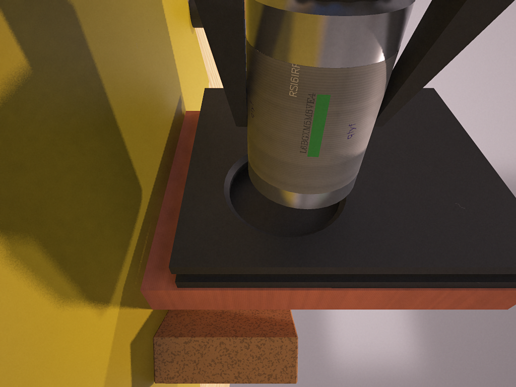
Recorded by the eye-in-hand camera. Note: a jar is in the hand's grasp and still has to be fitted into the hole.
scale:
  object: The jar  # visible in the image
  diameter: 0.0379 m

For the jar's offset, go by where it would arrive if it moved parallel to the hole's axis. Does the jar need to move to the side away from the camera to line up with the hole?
Yes
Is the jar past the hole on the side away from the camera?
No
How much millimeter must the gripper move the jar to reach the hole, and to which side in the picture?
5.2 mm to the left
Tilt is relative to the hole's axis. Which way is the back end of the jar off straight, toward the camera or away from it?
Away from the camera, by 2.1°.
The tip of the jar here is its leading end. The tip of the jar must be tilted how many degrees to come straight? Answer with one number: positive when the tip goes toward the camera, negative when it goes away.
-2.1°
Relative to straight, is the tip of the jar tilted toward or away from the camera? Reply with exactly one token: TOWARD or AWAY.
TOWARD
